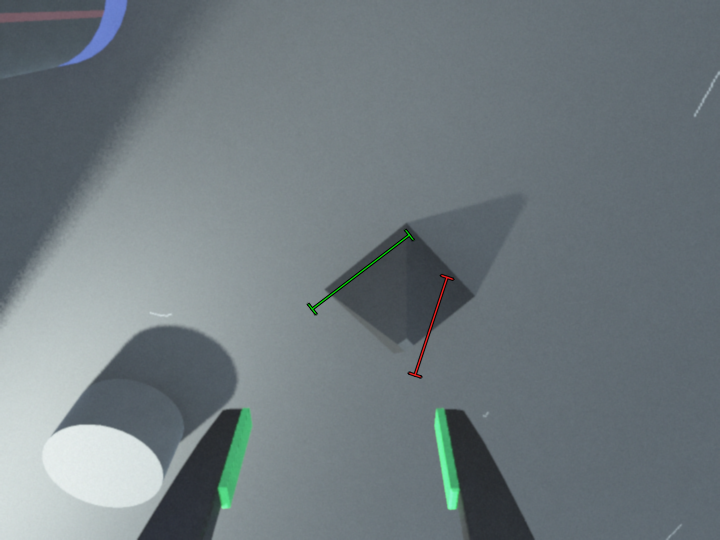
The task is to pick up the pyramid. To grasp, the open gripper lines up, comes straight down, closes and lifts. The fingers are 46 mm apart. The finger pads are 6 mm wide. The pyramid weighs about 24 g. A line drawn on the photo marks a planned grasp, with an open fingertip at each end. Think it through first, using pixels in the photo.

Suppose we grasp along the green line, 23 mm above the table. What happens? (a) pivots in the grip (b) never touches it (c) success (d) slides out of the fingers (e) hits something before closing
Open fingertips: (312, 309) and (409, 234)
Way in: clear.
Between the pads: nothing. They close 15 mm to the side of it.
Answer: b
